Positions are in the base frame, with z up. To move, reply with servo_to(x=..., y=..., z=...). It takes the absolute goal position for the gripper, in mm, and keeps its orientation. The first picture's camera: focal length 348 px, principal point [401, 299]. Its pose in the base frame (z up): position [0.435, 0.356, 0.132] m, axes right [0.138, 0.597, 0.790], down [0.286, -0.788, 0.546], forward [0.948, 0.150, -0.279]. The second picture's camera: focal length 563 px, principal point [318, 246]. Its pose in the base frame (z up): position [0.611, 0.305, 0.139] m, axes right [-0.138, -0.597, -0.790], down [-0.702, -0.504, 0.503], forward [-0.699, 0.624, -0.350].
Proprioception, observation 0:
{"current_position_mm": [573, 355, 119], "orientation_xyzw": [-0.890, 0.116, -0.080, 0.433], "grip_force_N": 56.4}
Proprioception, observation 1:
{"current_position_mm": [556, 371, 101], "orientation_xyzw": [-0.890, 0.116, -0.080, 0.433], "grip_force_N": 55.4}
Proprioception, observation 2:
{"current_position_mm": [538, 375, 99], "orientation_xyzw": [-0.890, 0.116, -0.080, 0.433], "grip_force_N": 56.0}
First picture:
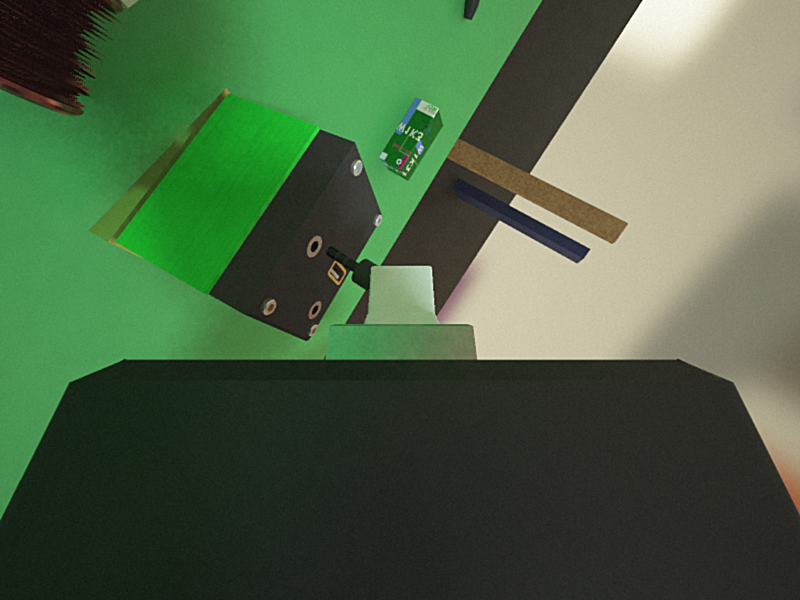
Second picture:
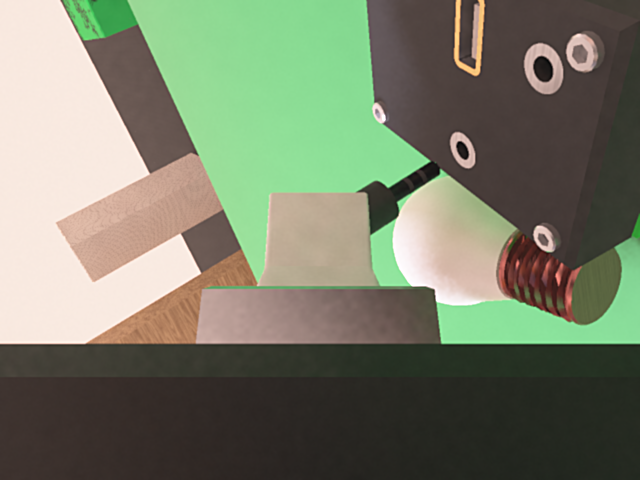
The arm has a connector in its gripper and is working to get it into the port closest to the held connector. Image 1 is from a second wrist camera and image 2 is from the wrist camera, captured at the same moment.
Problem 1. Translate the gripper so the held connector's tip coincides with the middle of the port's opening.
servo_to(x=540, y=374, z=93)
